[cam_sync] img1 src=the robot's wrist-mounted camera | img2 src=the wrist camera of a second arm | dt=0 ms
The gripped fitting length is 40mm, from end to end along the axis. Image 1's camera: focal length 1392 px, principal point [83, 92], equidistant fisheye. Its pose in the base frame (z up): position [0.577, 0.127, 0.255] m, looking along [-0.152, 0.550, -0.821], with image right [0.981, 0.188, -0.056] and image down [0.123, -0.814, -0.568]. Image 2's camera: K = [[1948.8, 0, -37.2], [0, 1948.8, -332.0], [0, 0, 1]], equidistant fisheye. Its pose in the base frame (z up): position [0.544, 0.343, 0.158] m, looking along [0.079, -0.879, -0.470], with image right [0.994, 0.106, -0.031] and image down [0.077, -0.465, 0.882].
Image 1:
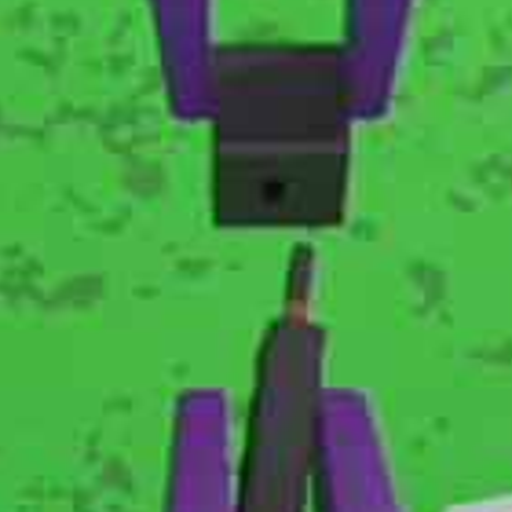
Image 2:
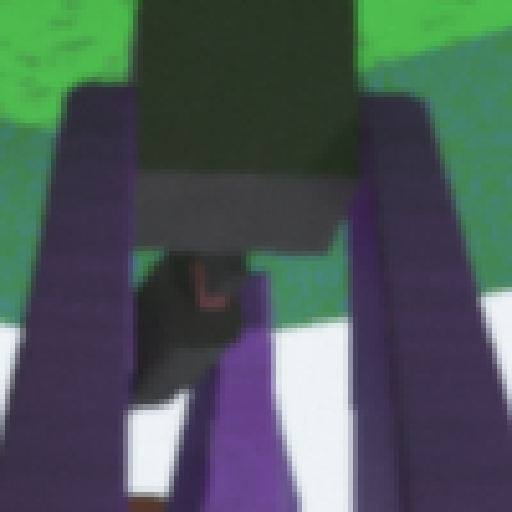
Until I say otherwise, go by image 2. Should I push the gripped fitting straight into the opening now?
Not yet. Swing the gripped fitting's back end 8° right, pivoting on its tip. Roll it 10° counterclockwise, as seen from its back end. Shift the gripped fitting 3.3 mm left and 2.3 mm away from the camera. Then guide it straight in.
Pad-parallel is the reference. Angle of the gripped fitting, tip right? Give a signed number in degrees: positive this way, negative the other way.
9
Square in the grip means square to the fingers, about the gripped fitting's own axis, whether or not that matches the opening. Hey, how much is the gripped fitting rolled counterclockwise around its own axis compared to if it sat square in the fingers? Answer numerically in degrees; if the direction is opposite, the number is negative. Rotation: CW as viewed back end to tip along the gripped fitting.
-5
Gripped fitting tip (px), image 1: [301, 251]
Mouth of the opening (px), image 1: [274, 191]
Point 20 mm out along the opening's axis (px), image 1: [277, 345]
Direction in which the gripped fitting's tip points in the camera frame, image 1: [0.19, -0.76, 0.62]
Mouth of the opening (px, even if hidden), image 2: [215, 167]
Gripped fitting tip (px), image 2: [235, 255]
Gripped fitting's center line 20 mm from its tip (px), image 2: [181, 316]
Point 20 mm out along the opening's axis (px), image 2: [191, 258]
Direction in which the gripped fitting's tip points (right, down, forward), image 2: [0.11, -0.54, -0.84]
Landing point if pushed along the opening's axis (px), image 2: [250, 207]
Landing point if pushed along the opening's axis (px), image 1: [298, 173]
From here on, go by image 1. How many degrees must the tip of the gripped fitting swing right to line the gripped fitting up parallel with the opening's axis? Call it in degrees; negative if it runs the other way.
-7
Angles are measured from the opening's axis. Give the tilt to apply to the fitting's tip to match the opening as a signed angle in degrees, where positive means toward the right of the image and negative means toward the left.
-7°
